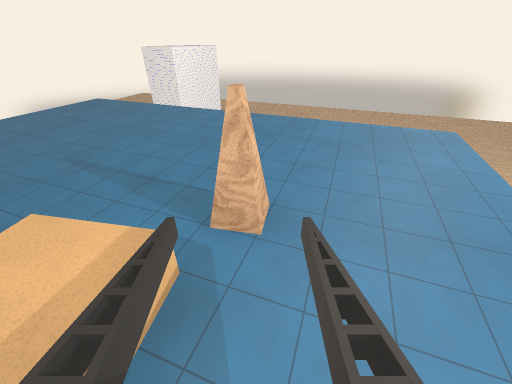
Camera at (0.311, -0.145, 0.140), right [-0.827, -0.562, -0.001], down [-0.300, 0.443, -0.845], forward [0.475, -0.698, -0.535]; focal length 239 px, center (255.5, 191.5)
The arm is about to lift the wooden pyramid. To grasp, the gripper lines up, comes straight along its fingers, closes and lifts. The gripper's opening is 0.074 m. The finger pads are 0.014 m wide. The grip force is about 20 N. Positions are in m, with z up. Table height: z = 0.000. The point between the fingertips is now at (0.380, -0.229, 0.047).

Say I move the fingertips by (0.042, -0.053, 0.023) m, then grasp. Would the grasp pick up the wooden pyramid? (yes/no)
yes
